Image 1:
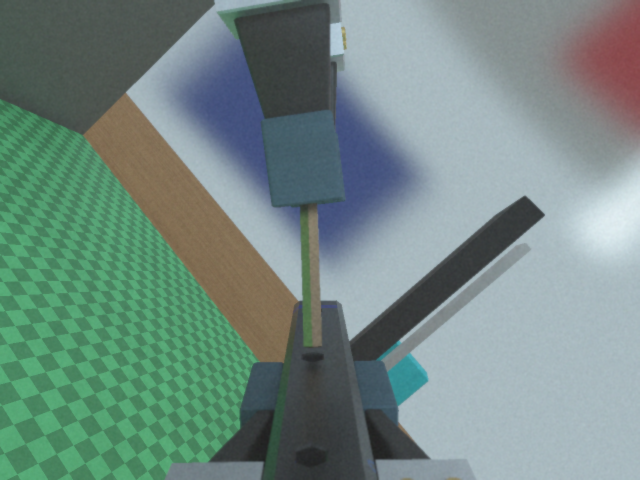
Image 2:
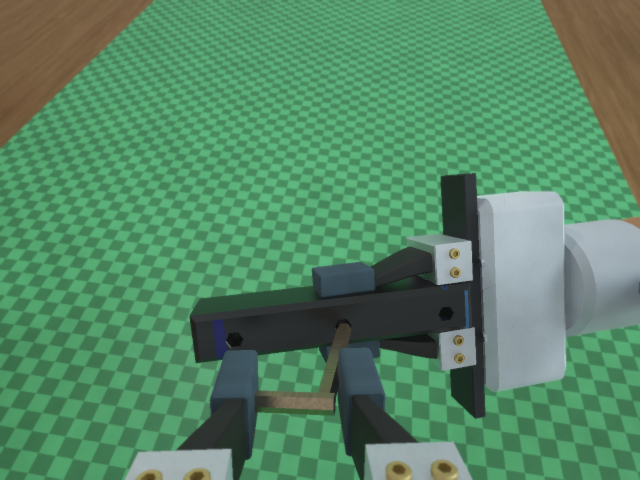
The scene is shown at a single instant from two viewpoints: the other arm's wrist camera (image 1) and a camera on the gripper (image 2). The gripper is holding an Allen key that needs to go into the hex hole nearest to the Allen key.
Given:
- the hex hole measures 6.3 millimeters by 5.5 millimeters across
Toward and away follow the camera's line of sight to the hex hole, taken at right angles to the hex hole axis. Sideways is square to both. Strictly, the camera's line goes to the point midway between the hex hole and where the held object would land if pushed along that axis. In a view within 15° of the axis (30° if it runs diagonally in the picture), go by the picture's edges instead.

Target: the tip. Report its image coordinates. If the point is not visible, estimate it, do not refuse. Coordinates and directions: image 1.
(313, 346)

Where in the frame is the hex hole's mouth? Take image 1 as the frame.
(312, 356)

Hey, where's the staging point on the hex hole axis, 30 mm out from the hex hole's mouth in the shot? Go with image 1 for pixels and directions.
(311, 251)

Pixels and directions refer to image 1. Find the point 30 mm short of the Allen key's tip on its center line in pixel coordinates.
(309, 240)

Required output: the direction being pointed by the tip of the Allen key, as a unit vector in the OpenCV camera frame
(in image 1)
[0.03, 0.99, -0.14]

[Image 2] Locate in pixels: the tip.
(344, 329)

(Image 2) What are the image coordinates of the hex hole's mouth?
(343, 327)

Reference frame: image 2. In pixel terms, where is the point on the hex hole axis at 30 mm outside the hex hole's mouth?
(358, 355)

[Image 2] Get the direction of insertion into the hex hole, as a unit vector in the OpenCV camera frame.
[-0.11, -0.12, 0.99]

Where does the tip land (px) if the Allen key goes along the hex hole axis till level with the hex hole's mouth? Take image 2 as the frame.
(343, 326)

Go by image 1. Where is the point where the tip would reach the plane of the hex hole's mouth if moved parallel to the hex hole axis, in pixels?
(313, 356)

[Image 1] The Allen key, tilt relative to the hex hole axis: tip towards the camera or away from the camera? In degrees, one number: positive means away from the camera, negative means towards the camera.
-16

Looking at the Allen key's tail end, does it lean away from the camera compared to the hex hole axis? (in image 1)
yes
